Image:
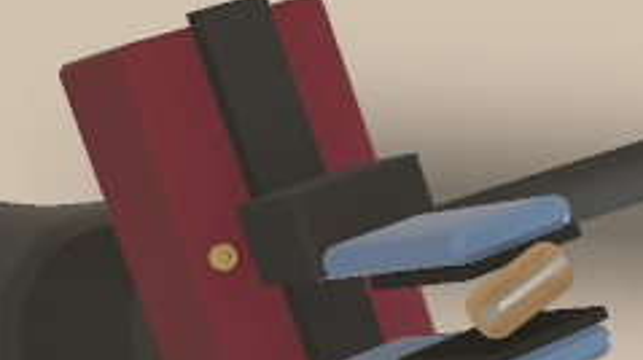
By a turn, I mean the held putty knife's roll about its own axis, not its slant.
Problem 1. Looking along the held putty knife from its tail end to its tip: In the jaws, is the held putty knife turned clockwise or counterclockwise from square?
Clockwise
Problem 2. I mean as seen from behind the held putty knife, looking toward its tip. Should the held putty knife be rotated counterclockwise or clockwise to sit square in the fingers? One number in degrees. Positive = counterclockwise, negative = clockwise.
+20
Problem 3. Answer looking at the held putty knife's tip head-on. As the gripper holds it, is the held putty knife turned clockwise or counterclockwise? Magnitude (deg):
Counterclockwise, 20°
